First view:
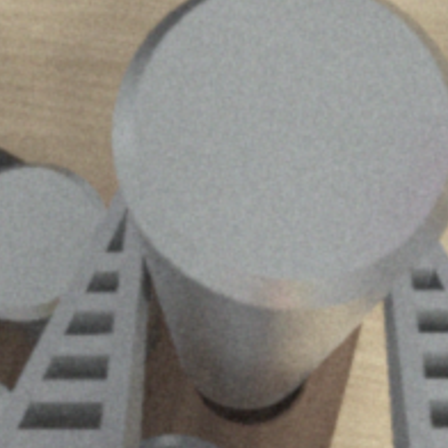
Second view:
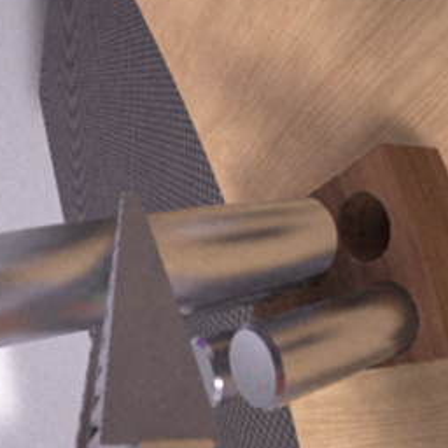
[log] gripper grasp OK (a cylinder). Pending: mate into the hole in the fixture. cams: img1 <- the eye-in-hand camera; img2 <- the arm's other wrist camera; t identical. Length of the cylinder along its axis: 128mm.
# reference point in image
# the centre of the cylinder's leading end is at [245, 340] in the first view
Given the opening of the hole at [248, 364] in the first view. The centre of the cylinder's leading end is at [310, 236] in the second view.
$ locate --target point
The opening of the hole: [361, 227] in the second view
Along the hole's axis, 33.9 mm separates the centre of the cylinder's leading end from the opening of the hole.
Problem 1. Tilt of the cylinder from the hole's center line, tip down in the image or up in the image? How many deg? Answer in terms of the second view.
Up, 0.6°
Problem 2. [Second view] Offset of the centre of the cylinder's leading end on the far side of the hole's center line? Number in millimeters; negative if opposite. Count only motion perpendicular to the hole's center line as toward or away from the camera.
0.0
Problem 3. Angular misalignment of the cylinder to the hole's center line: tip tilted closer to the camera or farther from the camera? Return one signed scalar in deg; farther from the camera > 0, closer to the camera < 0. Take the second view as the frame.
+4.0
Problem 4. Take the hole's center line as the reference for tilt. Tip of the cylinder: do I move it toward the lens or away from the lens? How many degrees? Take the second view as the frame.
Toward the lens, 4.0°
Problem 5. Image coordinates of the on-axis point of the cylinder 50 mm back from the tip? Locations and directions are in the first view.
[254, 298]
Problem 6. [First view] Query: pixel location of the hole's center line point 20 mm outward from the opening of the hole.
[246, 351]
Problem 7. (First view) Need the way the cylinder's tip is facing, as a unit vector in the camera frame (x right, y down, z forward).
[-0.04, 0.24, 0.97]
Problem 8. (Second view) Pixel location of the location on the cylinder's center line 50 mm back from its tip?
[206, 254]
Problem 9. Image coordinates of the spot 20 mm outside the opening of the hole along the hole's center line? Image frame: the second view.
[333, 232]
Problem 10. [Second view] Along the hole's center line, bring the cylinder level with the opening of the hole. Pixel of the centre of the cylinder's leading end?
[362, 227]
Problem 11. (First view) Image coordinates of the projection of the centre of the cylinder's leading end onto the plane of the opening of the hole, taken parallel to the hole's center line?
[248, 364]
